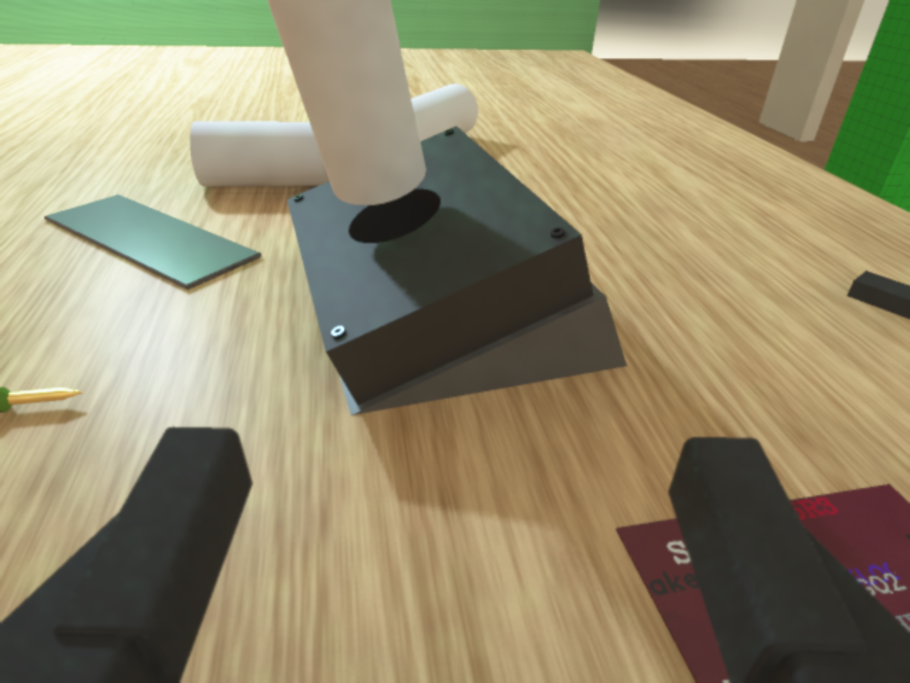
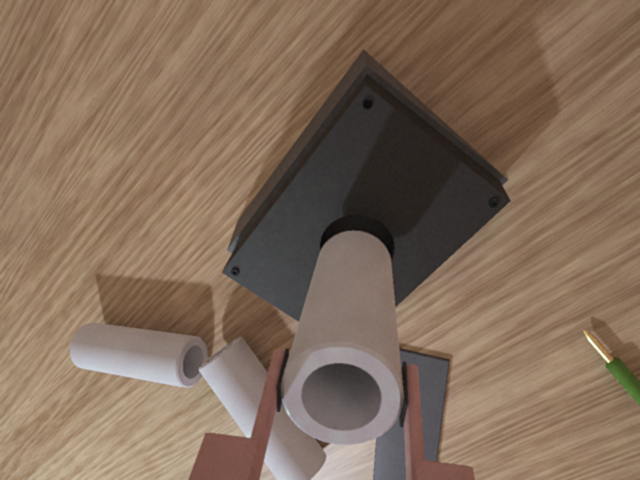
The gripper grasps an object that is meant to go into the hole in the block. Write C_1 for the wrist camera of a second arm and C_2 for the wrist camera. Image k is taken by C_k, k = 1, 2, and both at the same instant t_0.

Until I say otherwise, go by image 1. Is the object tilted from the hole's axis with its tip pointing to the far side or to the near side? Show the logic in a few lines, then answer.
If it were straight, the object would be seen about 68° from end-on
It's seen about 60° from end-on
Its back end leans 68 - 60 = 8° to the near side, so its tip points to the far side
Answer: far side
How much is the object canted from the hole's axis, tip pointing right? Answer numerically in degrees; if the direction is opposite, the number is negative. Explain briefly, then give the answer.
Tip at x=378, y=177
50 mm back along its center line: x=340, y=36
If it were straight, that would be at x=320, y=36
The difference has a component of 17.4 px right
At about 3.18 px/mm, that's 17.4 / 3.18 = 5.5 mm
Its back end leans asin(5.5 / 50) = 6° that way, so its tip points left
Answer: -6
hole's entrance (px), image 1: x=394, y=214
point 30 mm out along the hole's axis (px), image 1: x=364, y=142
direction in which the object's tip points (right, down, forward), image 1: [0.15, 0.68, 0.72]
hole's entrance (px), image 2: x=357, y=248
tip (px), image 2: x=354, y=265
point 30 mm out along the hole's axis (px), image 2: x=353, y=281
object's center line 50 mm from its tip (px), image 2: x=349, y=315
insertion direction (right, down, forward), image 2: [0.11, -0.49, 0.86]
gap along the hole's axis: 15.9 mm
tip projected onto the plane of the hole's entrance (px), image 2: x=355, y=248
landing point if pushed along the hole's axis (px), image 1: x=394, y=213
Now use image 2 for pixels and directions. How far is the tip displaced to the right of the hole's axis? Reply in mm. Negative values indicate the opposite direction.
-0.6
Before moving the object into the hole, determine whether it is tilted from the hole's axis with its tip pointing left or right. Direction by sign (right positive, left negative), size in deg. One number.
0
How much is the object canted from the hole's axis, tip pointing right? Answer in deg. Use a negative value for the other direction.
0
